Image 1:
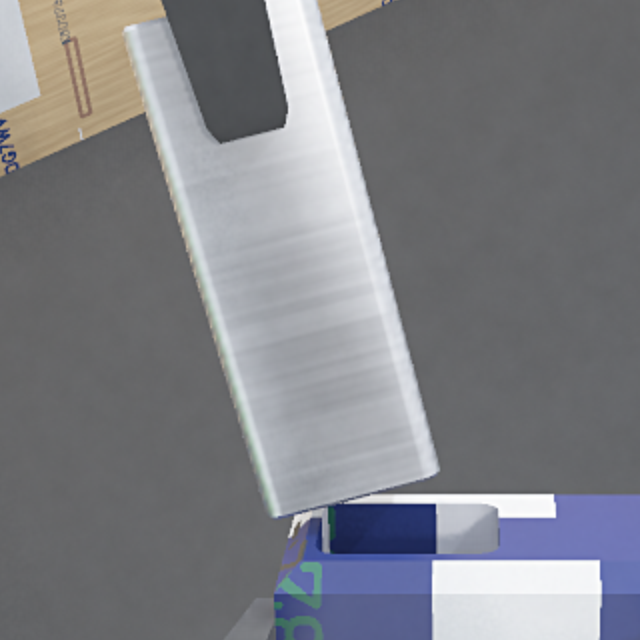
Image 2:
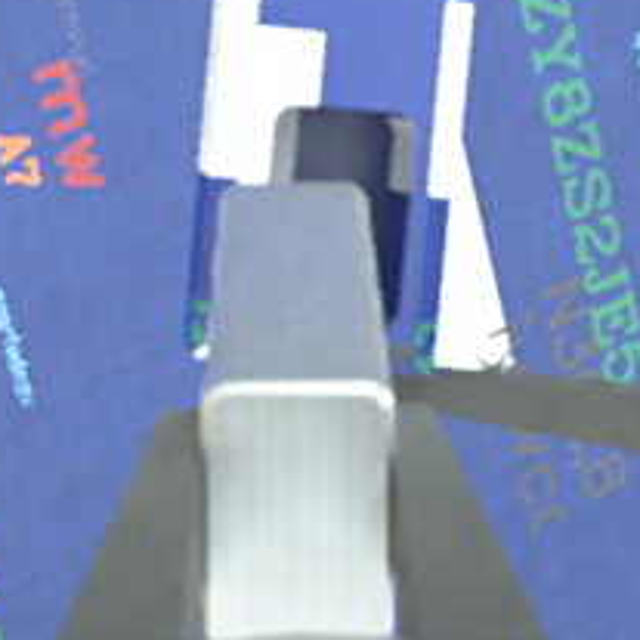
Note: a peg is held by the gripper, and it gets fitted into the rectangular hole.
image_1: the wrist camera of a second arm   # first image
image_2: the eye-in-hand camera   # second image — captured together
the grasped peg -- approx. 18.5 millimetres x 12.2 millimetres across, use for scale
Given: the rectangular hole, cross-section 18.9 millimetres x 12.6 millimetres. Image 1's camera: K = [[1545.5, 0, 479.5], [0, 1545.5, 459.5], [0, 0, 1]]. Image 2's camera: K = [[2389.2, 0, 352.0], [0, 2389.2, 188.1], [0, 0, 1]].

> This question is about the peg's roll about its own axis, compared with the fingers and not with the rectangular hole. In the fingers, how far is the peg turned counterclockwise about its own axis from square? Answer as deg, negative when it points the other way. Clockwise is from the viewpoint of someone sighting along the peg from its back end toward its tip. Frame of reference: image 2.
-1
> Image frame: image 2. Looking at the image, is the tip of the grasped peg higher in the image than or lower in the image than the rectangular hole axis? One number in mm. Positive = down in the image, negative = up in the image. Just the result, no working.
+6
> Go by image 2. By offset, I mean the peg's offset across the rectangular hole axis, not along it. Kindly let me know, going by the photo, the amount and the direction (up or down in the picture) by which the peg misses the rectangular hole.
Down, 6 mm
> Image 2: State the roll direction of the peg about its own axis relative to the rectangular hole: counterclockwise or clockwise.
Counterclockwise
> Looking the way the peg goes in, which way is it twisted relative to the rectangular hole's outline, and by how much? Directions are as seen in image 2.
Counterclockwise, 6°
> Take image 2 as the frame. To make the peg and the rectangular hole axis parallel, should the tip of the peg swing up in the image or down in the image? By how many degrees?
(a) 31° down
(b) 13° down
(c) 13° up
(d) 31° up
b
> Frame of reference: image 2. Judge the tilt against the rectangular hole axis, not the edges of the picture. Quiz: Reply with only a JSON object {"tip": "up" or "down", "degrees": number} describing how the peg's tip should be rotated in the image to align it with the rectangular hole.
{"tip": "down", "degrees": 13}
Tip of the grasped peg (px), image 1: (353, 483)
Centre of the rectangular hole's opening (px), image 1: (409, 527)
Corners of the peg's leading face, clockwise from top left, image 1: (274, 488), (430, 447), (437, 477), (271, 521)
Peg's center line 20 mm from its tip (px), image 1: (302, 302)
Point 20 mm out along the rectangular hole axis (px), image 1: (405, 345)
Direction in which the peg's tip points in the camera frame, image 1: [0.24, 0.93, 0.30]
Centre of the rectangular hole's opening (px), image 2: (336, 217)
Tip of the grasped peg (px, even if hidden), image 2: (293, 287)
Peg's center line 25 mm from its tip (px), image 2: (295, 388)
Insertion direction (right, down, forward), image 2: [-0.13, -0.03, 0.99]
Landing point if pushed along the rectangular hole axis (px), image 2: (288, 283)
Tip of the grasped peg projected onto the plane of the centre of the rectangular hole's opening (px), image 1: (354, 513)
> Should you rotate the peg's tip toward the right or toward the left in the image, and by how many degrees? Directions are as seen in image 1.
Toward the left, 13°
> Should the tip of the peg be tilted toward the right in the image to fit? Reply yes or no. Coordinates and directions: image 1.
no
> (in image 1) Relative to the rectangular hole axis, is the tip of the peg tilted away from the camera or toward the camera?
Toward
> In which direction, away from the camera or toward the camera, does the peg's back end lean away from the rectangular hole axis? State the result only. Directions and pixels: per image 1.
Away
